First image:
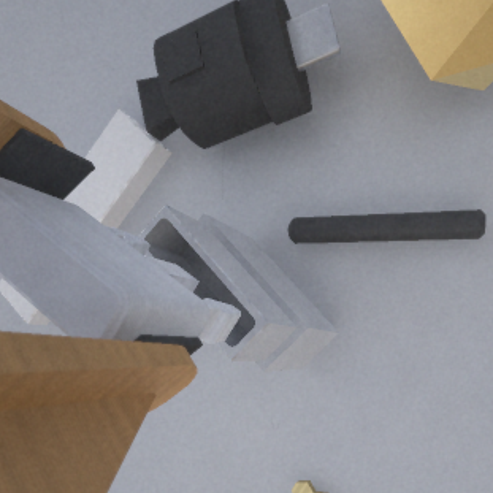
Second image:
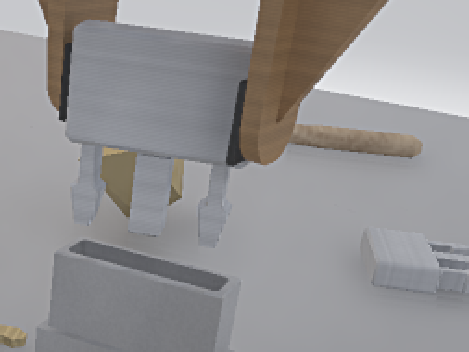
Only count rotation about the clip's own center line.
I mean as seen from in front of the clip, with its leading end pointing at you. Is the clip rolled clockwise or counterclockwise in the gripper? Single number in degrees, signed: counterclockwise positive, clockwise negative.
-20
